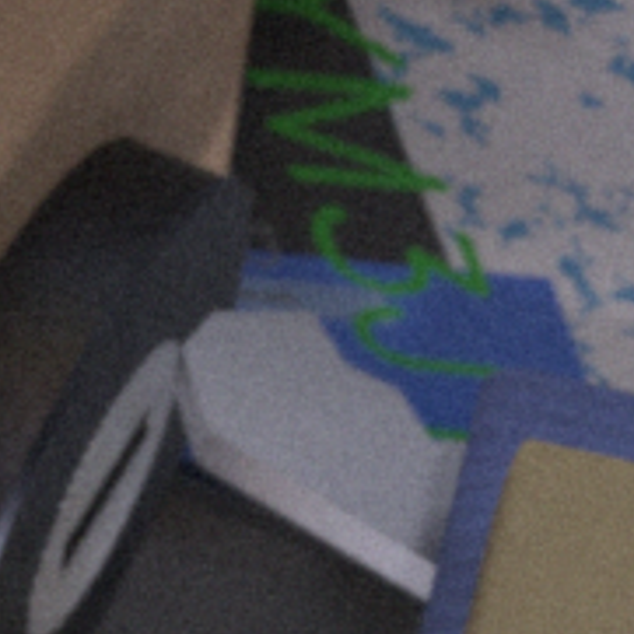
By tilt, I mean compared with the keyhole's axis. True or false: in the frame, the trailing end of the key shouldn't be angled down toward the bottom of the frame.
True

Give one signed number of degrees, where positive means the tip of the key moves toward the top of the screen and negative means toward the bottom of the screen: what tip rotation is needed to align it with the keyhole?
-10

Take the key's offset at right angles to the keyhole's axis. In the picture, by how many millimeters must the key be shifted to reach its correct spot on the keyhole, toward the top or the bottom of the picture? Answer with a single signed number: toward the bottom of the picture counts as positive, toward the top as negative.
+7 mm

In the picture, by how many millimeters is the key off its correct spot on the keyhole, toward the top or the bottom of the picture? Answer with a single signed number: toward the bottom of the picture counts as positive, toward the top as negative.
-7 mm

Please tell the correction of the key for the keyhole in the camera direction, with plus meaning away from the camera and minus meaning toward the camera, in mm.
+7 mm

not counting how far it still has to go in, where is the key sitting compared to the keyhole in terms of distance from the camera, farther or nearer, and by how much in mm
nearer, 7 mm

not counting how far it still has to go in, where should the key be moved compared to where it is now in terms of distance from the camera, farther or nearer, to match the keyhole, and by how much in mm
farther, 7 mm
